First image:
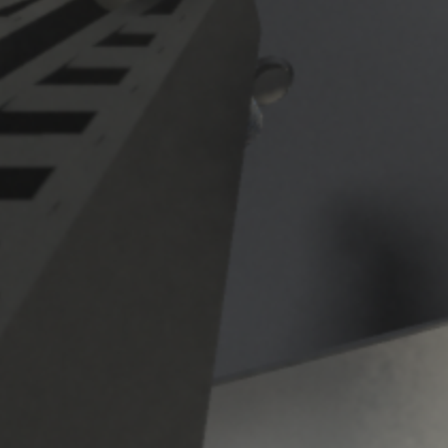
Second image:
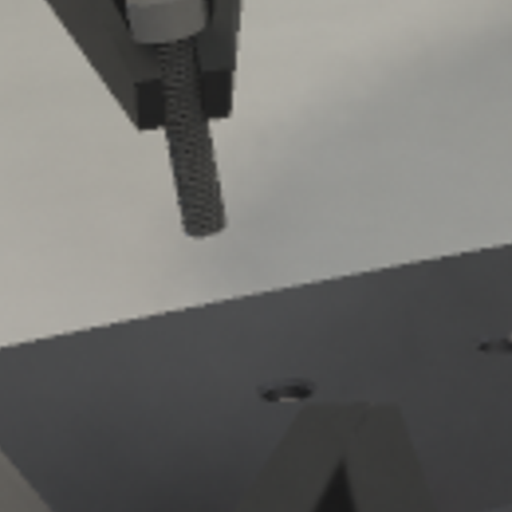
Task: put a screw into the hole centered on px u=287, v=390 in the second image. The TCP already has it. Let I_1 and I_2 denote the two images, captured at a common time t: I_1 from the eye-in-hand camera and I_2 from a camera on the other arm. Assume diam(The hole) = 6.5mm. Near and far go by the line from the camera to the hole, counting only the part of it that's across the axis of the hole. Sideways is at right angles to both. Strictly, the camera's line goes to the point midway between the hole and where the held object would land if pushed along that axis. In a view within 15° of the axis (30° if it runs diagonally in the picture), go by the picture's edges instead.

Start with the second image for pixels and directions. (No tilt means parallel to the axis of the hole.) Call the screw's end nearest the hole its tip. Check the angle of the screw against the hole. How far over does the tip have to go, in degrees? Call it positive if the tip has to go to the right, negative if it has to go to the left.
-6°
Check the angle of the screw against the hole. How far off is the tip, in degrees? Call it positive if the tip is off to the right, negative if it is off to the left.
+6°
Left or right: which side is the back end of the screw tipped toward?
Left
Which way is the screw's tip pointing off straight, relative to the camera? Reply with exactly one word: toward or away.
away
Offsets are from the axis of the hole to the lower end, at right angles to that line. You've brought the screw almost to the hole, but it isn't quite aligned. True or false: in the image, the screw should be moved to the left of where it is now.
False
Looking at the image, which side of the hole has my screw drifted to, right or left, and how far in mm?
Left, 8.9 mm
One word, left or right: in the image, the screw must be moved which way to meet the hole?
right
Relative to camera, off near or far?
Far
